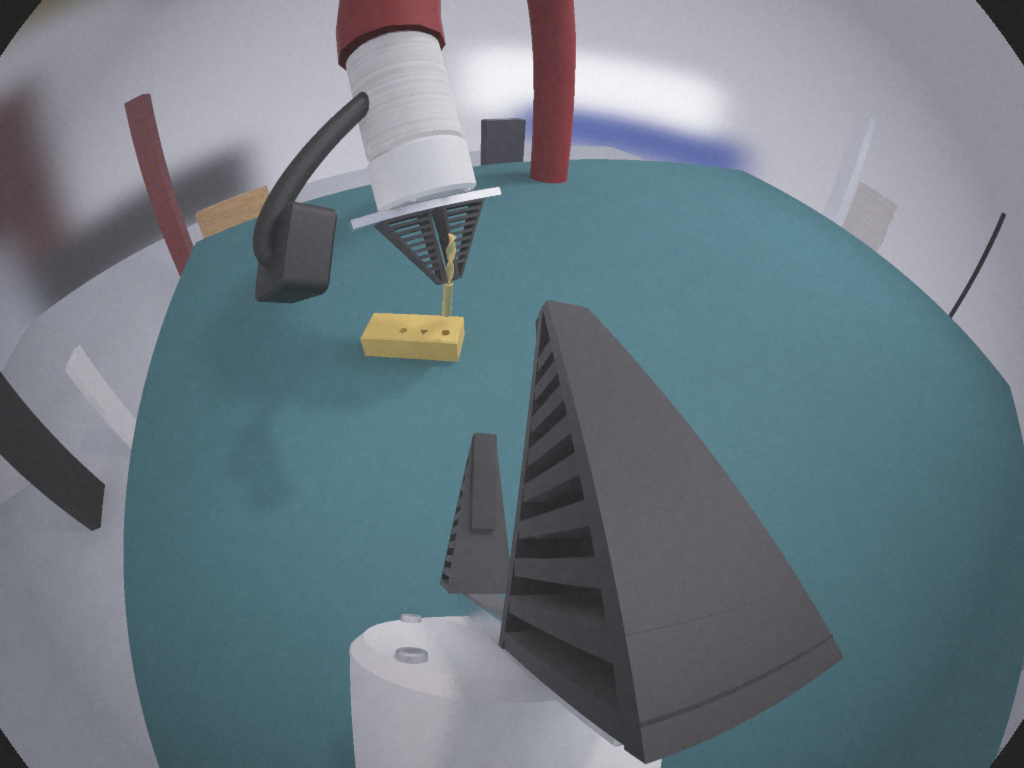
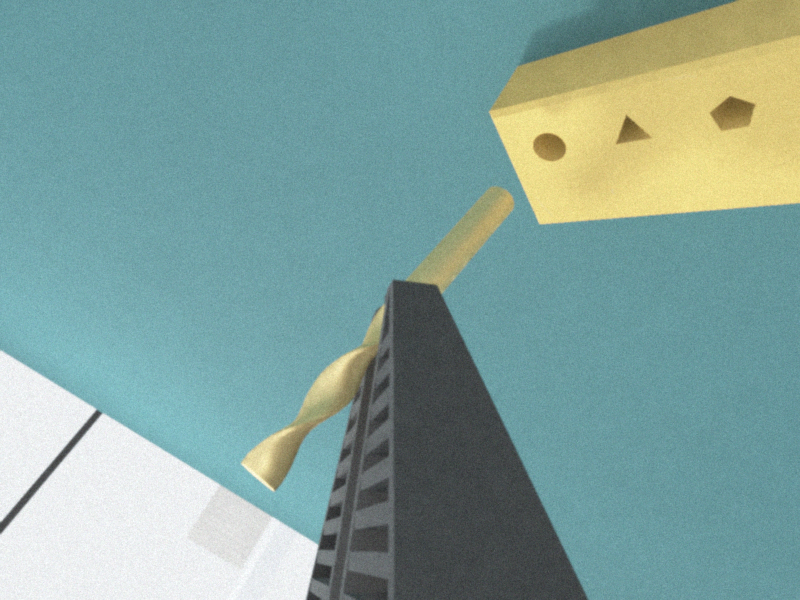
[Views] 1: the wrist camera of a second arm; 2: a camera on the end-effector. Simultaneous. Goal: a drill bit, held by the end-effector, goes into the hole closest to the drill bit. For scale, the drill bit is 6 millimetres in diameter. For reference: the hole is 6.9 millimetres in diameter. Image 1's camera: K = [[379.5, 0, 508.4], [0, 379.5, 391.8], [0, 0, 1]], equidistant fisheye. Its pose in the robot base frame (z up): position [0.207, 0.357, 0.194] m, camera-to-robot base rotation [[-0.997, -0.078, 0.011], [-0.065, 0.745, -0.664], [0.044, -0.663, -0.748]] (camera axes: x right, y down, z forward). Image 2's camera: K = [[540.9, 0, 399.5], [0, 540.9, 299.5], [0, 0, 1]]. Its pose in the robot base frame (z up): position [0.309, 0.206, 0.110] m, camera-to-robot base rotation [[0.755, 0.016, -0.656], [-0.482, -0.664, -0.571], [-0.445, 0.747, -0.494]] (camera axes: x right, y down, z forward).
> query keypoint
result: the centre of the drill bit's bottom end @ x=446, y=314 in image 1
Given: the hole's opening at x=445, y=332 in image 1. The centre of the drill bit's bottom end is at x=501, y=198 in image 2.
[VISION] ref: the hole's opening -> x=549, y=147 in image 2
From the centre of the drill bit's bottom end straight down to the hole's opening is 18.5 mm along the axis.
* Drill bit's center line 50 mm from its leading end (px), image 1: x=450, y=255
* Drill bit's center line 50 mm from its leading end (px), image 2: x=326, y=397
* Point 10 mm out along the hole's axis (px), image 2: x=533, y=178
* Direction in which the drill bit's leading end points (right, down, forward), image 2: [0.59, -0.66, 0.47]
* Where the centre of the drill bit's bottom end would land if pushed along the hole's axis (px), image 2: x=533, y=138
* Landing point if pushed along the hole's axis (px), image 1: x=448, y=335
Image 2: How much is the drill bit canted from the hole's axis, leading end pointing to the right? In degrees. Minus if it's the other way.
+10
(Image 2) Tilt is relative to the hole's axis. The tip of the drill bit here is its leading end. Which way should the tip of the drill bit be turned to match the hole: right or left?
Left
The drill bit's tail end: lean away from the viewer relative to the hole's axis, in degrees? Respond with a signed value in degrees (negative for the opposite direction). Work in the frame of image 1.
-8
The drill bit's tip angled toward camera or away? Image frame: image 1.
away
